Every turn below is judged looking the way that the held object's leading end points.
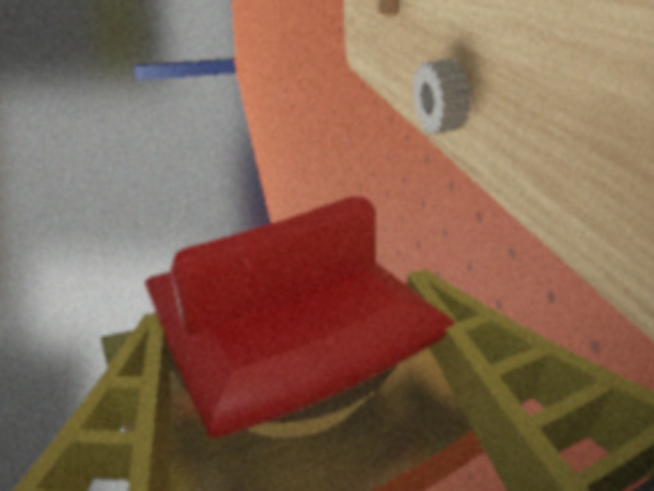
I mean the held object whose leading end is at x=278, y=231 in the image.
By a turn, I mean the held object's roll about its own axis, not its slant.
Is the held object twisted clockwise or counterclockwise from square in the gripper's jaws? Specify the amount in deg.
Clockwise, 17 degrees
